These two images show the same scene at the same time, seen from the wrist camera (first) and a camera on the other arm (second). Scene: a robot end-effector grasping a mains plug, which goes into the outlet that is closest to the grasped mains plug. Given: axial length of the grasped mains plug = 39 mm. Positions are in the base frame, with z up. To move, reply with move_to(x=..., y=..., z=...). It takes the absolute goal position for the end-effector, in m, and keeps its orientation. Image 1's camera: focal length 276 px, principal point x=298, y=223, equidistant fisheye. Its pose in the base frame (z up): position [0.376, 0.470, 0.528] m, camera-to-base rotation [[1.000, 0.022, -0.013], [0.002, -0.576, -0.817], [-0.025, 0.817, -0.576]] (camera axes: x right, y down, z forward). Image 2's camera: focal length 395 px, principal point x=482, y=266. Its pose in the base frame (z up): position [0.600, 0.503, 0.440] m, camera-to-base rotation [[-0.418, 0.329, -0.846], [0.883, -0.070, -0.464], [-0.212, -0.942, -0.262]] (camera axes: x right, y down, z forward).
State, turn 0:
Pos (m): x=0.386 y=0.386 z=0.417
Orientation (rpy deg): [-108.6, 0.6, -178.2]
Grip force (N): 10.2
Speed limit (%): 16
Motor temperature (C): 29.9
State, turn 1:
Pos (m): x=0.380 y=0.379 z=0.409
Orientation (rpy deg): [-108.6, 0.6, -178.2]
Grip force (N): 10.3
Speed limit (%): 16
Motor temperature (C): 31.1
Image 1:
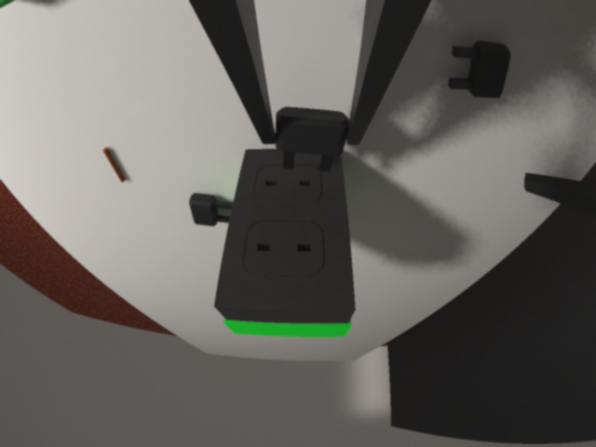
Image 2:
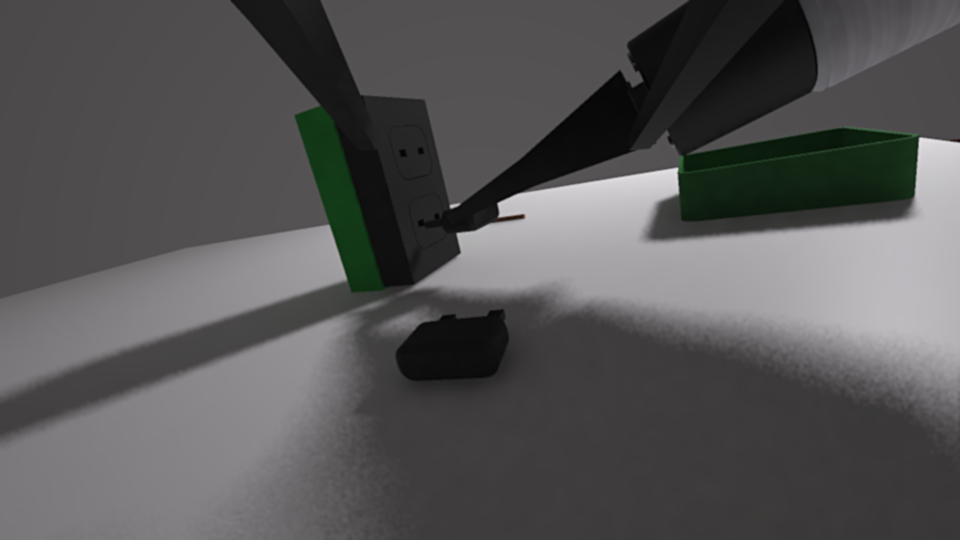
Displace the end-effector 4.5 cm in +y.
move_to(x=0.380, y=0.424, z=0.409)

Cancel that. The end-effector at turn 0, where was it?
x=0.386 y=0.386 z=0.417
